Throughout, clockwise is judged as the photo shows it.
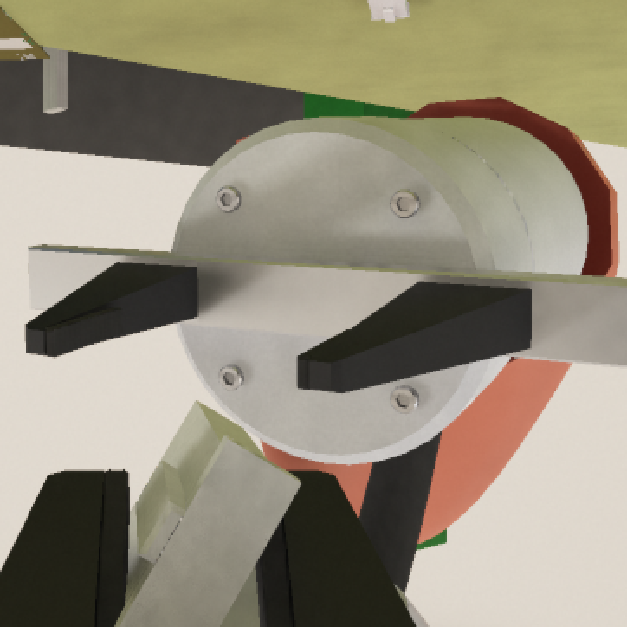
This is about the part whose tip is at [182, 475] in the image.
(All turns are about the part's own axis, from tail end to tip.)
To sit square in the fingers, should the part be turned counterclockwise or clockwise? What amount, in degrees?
Counterclockwise, 31°

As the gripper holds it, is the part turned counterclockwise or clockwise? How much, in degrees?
Clockwise, 31°
